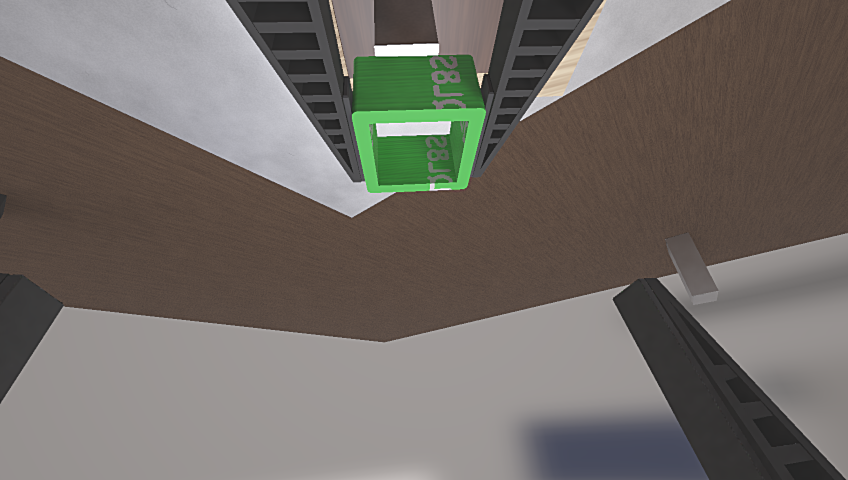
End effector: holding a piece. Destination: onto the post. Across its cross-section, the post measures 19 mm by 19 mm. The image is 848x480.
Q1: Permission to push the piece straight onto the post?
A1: Yes. It's lined up and straight, so push it straight on.

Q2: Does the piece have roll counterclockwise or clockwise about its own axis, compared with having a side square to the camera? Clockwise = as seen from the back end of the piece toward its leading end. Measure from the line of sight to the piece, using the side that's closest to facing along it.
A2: clockwise
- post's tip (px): [407, 74]
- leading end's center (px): [413, 105]
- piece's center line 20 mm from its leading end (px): [418, 156]
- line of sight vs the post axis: 35°
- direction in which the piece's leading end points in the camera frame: [-0.08, -0.89, 0.45]
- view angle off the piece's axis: 40°
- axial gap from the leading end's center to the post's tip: 14.4 mm
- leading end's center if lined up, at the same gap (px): [410, 105]
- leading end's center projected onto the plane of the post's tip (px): [411, 74]
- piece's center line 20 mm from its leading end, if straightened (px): [418, 156]
